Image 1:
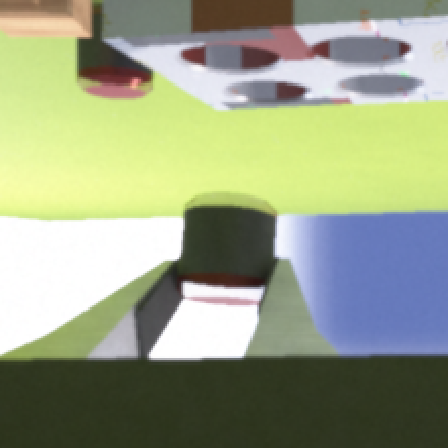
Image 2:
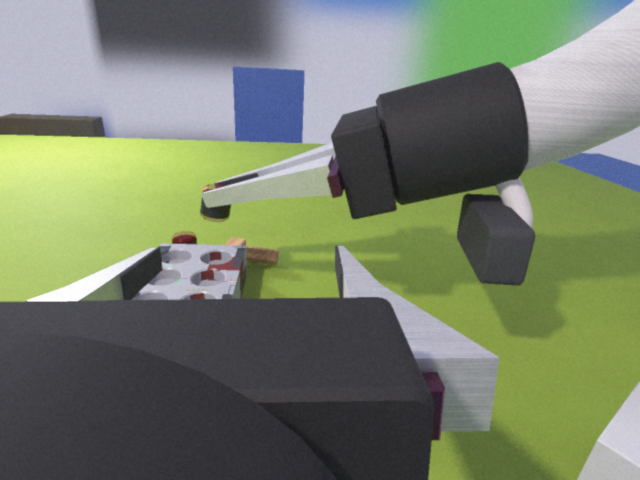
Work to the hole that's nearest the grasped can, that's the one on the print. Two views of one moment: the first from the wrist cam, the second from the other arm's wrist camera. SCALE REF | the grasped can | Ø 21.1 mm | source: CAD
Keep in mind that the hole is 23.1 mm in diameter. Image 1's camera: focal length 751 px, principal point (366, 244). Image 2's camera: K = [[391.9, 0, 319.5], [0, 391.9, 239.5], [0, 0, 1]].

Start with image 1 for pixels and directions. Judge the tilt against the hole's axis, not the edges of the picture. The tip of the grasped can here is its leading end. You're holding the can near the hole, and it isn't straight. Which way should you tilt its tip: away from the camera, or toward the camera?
toward
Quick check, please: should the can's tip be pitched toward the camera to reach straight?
Yes
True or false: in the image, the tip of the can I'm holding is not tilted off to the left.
True
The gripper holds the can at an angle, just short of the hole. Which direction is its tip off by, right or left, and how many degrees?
Right, 5 degrees
